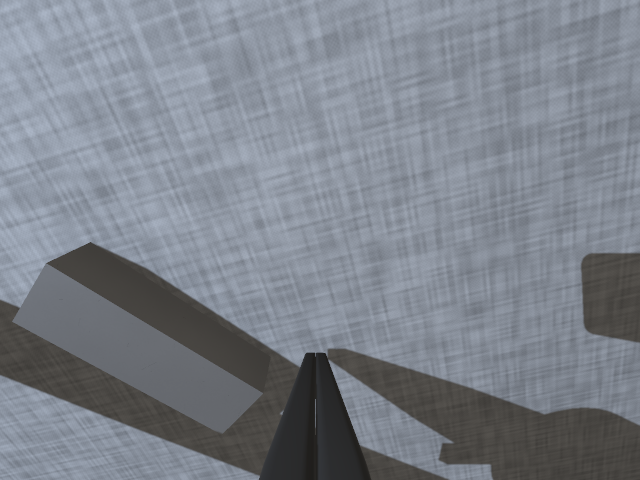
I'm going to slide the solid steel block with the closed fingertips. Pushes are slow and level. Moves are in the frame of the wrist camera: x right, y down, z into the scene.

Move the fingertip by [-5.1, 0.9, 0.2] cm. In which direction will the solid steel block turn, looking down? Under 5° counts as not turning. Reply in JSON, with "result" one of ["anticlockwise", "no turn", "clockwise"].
{"result": "clockwise"}
